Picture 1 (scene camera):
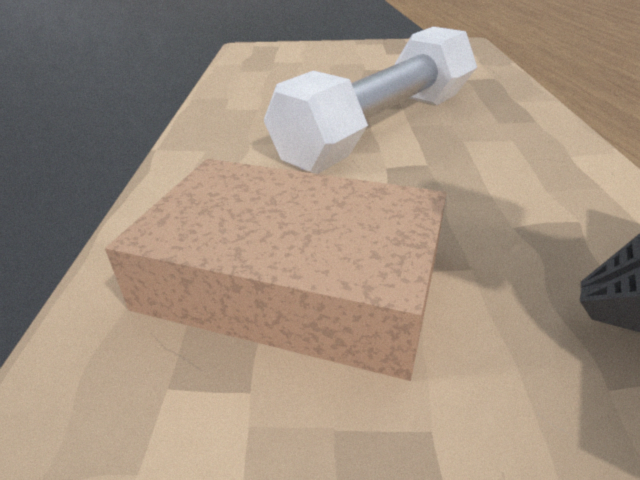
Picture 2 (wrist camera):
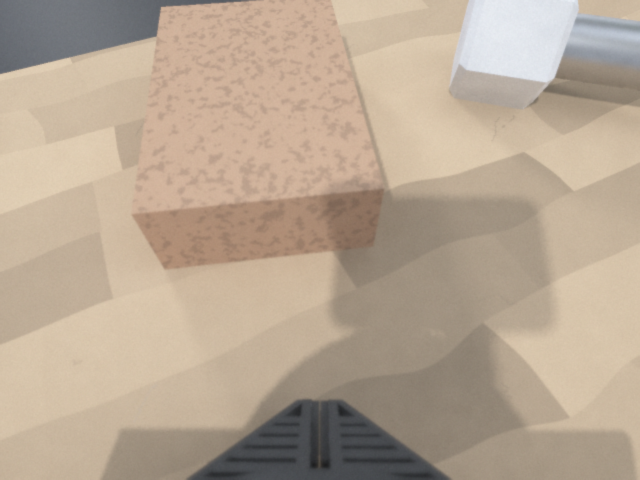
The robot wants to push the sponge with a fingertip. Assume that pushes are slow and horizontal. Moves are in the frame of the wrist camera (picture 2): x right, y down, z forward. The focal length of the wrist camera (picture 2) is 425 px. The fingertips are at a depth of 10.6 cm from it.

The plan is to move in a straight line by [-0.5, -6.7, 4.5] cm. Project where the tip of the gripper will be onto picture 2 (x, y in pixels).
[306, 171]

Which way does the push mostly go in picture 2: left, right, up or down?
up

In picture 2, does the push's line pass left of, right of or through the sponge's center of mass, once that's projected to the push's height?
Right of it

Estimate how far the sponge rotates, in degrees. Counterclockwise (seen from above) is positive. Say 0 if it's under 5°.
7

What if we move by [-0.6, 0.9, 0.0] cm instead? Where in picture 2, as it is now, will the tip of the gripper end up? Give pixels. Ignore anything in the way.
[296, 450]

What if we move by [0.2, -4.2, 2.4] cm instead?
[326, 243]

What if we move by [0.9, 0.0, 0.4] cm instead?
[354, 407]
